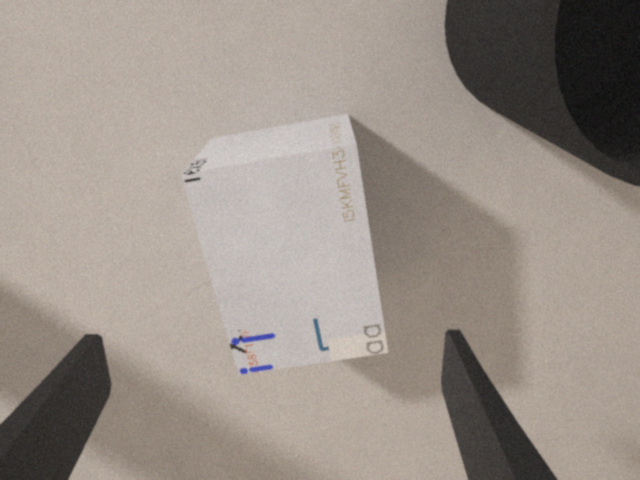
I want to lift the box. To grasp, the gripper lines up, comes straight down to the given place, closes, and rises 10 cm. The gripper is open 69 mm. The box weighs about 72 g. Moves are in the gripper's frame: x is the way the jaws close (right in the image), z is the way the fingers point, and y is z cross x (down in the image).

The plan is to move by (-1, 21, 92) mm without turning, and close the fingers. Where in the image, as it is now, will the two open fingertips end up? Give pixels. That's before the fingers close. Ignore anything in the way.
(203, 261) and (385, 259)

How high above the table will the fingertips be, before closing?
49 mm

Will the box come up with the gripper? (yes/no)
yes
